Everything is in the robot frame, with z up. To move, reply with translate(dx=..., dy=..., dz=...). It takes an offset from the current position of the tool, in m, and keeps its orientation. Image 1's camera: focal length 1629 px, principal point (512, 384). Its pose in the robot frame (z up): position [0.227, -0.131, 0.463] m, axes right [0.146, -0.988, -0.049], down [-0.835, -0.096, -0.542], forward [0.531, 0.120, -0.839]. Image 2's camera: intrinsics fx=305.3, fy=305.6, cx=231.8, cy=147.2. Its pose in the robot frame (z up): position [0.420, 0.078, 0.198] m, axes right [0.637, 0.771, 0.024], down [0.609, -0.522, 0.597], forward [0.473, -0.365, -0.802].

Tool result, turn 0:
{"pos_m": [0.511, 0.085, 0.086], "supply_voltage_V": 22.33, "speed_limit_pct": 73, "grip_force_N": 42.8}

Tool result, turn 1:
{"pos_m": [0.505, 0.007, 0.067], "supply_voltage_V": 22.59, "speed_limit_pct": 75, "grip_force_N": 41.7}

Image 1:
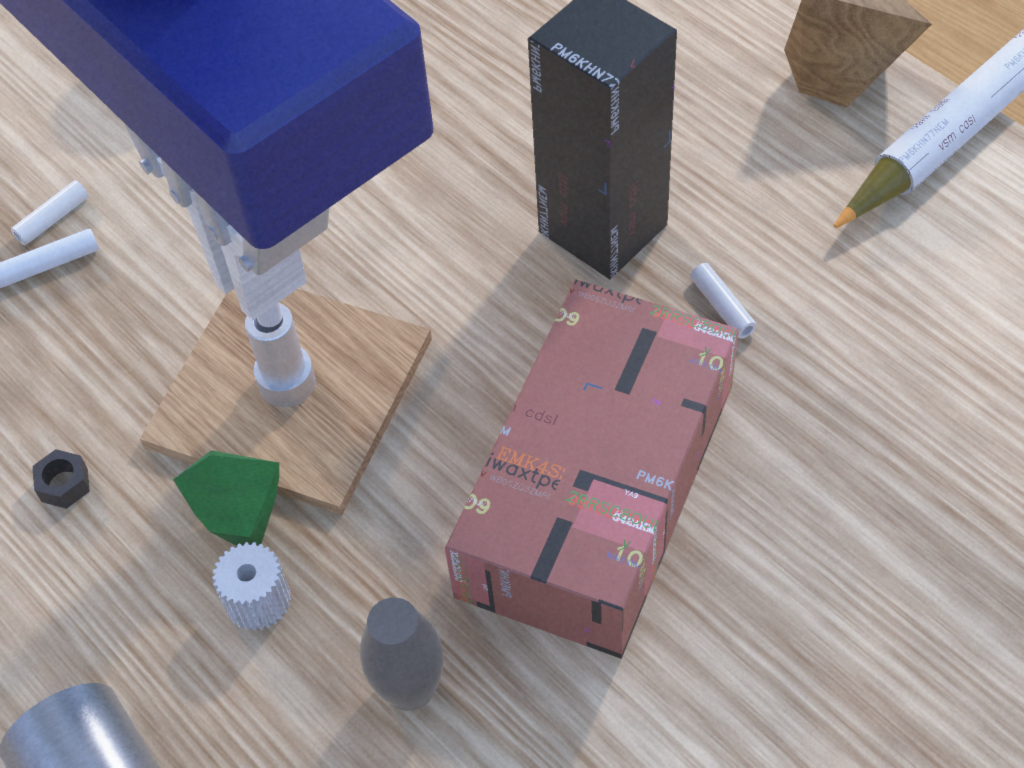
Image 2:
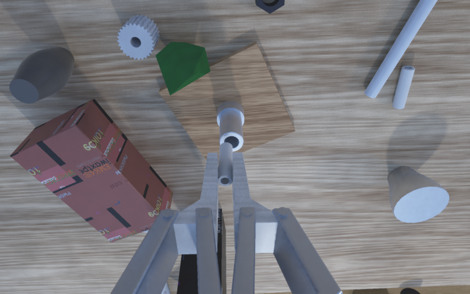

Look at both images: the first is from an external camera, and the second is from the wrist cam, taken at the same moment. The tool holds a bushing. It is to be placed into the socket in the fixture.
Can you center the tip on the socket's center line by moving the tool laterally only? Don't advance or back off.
translate(dx=0.003, dy=0.002, dz=0.000)
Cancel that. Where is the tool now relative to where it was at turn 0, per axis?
[-0.006, -0.078, -0.019]
